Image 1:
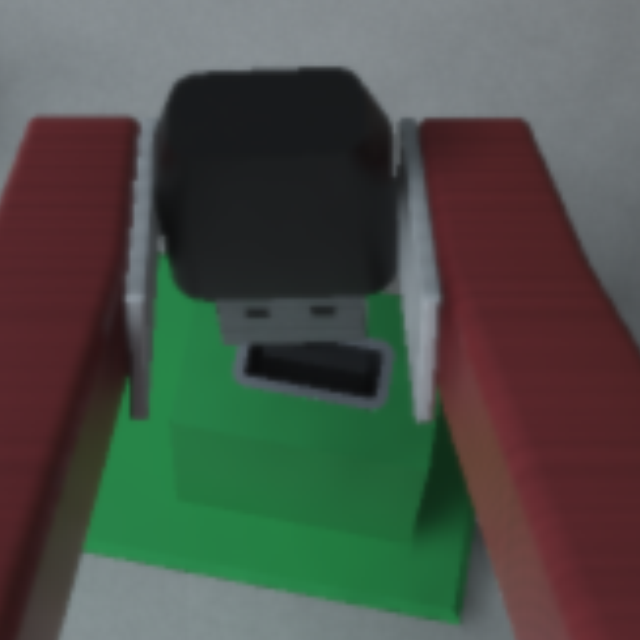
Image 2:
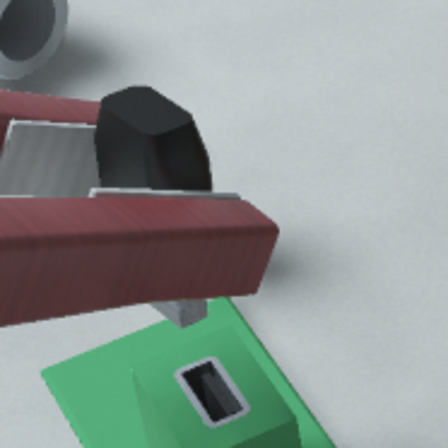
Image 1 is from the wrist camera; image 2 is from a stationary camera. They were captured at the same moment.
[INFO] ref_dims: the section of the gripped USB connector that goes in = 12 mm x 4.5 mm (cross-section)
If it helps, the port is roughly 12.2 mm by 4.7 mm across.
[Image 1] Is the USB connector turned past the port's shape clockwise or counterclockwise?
counterclockwise

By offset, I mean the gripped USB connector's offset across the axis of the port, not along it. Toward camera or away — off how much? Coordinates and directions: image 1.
2 mm toward the camera.

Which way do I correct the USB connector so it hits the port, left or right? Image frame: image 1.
right

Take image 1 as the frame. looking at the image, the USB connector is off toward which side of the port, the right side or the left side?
the left side

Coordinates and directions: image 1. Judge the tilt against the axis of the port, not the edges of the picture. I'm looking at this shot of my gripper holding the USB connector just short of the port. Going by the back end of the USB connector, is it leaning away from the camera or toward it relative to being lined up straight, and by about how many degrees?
Away from the camera, 6°

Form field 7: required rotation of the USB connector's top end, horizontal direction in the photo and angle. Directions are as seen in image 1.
Right, 5°

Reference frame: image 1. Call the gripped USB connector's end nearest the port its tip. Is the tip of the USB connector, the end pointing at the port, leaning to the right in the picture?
Yes

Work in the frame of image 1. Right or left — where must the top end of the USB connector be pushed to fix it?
It must be pushed to the right.
